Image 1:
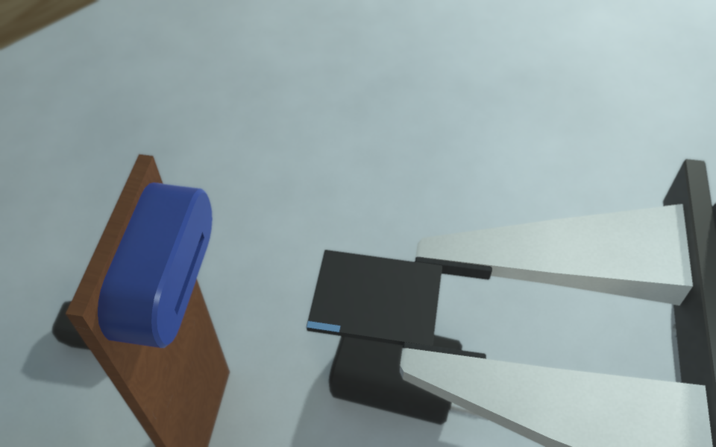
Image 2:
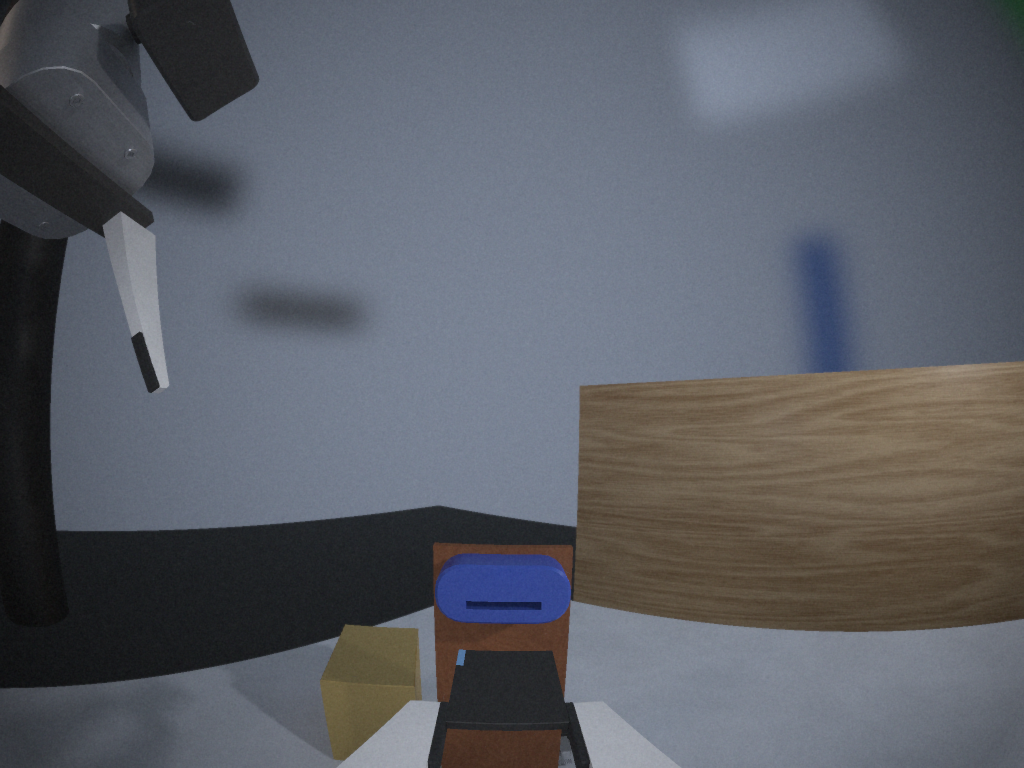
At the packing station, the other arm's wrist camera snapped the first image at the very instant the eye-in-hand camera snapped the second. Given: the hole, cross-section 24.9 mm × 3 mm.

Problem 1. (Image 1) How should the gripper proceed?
It's lined up and straight, so push it straight in.
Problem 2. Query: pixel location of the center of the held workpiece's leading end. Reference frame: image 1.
[315, 288]
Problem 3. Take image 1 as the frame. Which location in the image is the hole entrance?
[190, 272]
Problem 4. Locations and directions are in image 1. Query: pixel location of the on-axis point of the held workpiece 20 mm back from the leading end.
[391, 299]
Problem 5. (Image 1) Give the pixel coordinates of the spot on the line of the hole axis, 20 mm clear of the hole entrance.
[263, 282]
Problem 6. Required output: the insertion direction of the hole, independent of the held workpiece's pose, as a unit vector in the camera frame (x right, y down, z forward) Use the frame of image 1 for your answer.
[-0.99, -0.12, 0.11]
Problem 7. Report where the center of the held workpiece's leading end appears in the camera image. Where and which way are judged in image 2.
[505, 654]
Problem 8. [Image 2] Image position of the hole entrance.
[503, 606]
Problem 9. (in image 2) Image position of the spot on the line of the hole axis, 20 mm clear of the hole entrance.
[504, 631]
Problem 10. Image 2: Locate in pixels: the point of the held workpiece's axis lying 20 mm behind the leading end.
[506, 695]
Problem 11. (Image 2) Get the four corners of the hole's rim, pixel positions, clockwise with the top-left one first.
[466, 601], [541, 602], [541, 609], [466, 608]
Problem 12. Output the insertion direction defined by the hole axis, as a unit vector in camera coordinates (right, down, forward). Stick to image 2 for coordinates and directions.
[-0.03, 0.11, 0.99]
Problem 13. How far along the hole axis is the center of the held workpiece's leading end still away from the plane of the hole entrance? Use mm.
34.2 mm
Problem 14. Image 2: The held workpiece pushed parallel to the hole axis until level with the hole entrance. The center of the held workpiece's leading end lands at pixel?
[504, 605]
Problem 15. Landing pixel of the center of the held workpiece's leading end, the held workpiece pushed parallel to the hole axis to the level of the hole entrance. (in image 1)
[190, 271]
